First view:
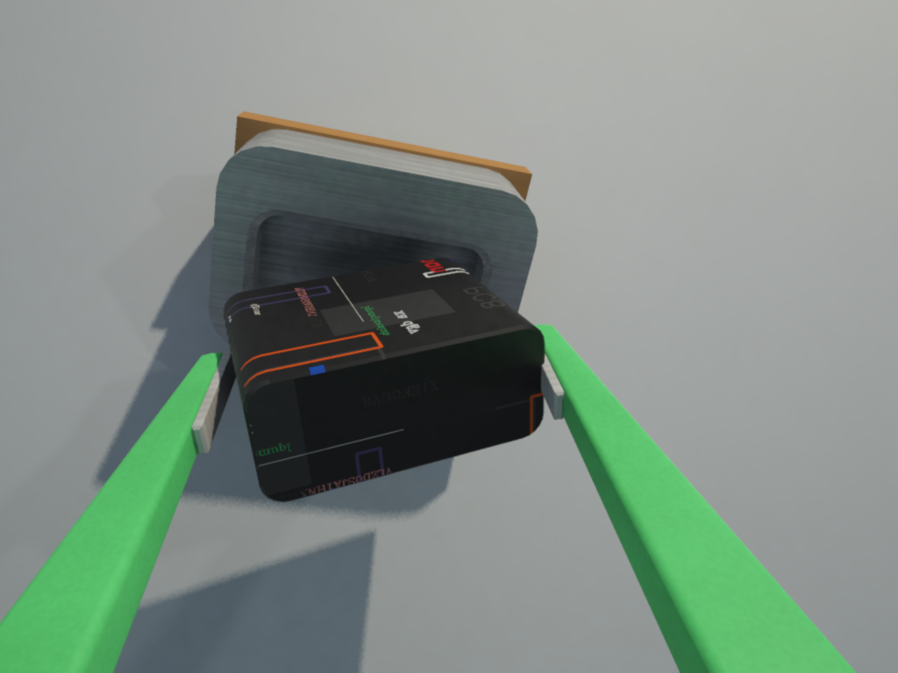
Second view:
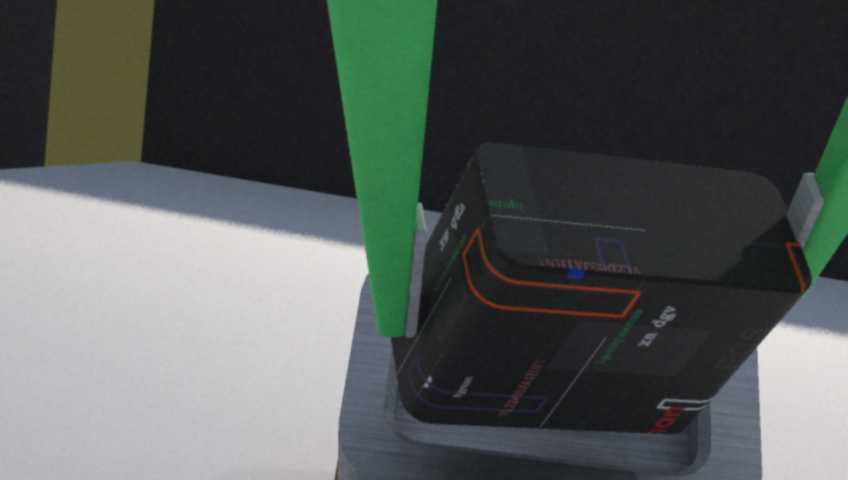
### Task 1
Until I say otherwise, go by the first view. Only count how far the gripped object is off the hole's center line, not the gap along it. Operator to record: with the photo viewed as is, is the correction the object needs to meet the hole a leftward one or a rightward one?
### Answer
Rightward
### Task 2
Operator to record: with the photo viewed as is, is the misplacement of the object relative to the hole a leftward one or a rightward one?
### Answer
Leftward
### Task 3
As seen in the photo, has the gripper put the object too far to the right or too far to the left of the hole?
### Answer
It has put it too far to the left.
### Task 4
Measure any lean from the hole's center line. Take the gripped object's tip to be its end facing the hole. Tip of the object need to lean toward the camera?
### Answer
Yes
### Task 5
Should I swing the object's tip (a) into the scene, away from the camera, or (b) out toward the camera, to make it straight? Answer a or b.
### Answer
b
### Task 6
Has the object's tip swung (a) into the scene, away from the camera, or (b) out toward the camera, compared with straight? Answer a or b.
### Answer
a
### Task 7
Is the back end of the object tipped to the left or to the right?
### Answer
right
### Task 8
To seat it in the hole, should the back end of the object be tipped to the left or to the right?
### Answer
left
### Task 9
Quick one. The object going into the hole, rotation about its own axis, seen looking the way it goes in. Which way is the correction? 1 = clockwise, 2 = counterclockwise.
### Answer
1
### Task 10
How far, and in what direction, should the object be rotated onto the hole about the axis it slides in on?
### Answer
15 degrees clockwise
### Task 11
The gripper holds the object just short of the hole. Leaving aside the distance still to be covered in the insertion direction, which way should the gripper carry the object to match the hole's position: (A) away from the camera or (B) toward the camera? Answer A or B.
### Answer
B
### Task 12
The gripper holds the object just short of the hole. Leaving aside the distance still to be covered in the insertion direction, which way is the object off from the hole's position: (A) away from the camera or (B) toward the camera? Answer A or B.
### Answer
A
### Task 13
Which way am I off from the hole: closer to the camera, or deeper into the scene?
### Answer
Deeper into the scene.
